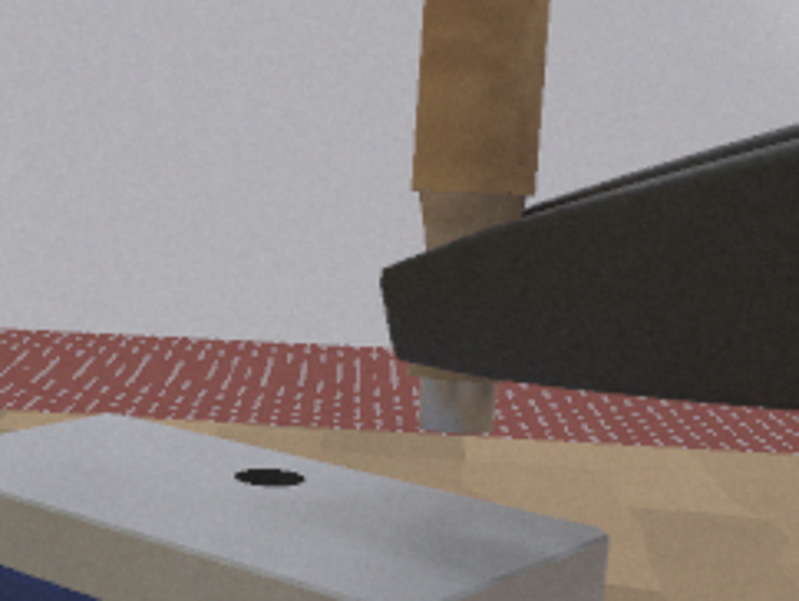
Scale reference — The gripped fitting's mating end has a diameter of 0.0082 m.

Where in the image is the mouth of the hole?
(269,477)
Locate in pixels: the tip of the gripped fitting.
(455,428)
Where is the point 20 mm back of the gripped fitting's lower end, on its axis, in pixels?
(468,246)
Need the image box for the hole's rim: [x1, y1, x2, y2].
[234, 468, 305, 486]
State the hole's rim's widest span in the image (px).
72
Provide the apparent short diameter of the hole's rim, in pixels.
18
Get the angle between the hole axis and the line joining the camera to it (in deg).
76
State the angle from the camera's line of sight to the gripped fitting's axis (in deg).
83
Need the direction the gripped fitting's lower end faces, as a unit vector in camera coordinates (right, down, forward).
[-0.05, 0.99, 0.14]
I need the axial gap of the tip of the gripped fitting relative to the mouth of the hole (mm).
9.0
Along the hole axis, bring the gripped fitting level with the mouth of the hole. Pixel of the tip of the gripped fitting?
(449,507)
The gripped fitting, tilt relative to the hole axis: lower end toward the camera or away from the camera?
toward
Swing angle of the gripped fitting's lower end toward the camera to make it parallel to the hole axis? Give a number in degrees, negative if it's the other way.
-5
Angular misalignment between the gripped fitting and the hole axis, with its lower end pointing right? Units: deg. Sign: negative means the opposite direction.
0
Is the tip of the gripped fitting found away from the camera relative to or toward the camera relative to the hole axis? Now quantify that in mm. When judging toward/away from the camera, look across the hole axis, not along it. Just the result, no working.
8.1 mm toward
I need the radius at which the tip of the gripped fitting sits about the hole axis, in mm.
22.2
